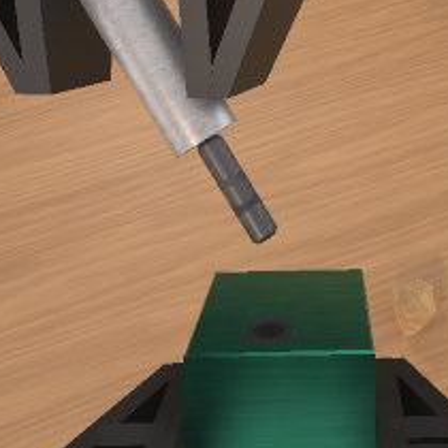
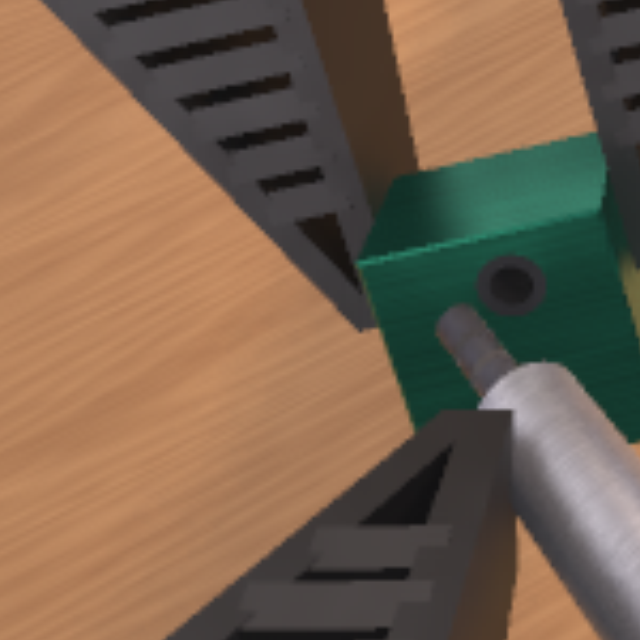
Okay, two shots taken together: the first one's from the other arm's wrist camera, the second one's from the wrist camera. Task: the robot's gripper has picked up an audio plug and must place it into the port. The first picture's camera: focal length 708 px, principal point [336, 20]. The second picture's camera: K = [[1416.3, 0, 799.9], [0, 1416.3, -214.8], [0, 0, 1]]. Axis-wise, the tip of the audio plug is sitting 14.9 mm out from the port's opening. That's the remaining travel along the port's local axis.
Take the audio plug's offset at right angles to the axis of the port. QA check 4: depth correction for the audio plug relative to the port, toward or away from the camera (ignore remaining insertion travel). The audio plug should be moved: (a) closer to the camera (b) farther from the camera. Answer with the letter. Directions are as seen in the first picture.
b
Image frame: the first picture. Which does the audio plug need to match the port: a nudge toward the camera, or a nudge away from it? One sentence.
It needs a nudge away from the camera.
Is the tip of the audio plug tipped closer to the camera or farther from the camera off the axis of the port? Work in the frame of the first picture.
Closer
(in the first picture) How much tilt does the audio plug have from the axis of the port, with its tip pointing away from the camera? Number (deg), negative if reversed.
-12
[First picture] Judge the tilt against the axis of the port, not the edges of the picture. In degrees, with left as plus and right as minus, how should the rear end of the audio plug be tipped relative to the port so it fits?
-31°
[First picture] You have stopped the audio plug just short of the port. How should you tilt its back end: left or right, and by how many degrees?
Right, 31°
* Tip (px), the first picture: [267, 238]
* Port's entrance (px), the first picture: [269, 330]
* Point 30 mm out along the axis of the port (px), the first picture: [264, 104]
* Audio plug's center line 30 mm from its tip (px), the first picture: [140, 29]
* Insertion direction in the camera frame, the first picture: [0.01, 1.00, 0.05]
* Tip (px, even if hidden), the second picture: [454, 320]
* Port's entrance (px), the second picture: [511, 285]
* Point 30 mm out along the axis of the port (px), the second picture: [449, 523]
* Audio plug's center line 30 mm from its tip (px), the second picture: [626, 551]
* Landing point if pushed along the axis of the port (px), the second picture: [485, 223]
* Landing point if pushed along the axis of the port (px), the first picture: [269, 358]
